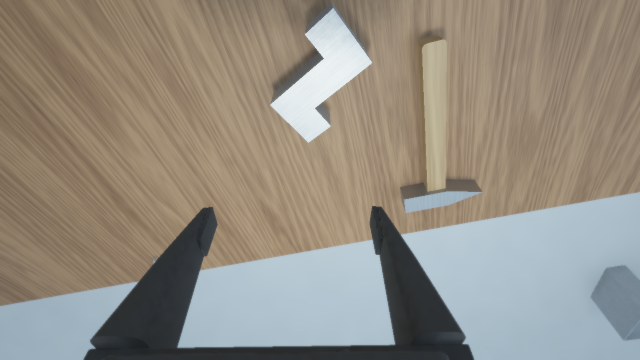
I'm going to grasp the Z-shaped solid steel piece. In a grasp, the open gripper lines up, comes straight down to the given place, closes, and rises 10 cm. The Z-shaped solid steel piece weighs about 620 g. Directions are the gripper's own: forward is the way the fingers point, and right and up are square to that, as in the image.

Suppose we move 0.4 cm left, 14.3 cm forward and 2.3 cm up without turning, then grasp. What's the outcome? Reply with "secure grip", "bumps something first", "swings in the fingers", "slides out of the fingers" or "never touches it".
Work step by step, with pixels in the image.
Open fingertips: [251, 62] and [342, 62]
Their height above the table: 1.4 cm
Way in: a finger hits the Z-shaped solid steel piece at [346, 59].
Answer: bumps something first
